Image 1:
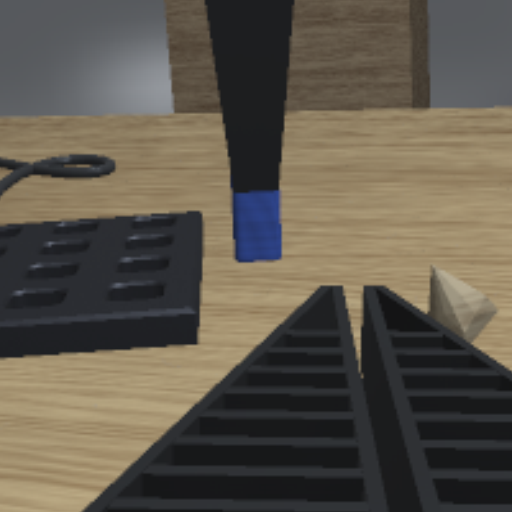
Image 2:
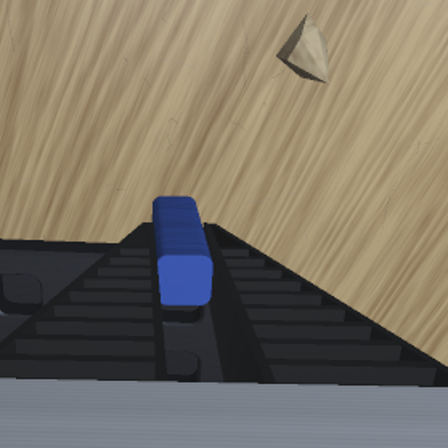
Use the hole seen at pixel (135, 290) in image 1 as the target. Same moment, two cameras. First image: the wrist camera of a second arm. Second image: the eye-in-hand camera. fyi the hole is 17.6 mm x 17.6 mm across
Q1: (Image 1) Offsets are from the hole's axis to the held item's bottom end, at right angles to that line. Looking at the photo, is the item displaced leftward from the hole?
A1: No
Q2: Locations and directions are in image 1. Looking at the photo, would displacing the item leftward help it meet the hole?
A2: Yes
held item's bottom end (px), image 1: (257, 254)
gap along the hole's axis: 8 mm
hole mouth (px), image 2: (178, 303)
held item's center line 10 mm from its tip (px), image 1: (256, 223)
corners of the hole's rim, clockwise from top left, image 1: (109, 284), (165, 280), (162, 297), (103, 301)
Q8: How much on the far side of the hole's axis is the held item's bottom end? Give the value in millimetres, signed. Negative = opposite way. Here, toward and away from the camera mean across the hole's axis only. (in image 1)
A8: 1
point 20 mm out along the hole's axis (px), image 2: (178, 334)
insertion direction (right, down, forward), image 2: [0.10, -0.36, 0.93]
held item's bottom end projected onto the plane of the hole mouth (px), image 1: (259, 279)
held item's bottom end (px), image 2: (173, 216)
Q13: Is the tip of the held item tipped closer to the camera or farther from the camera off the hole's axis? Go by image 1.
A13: farther
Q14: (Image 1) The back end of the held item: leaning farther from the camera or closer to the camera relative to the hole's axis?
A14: closer
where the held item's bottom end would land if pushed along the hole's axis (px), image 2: (173, 207)
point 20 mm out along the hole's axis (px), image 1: (129, 227)
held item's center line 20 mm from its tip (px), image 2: (177, 239)
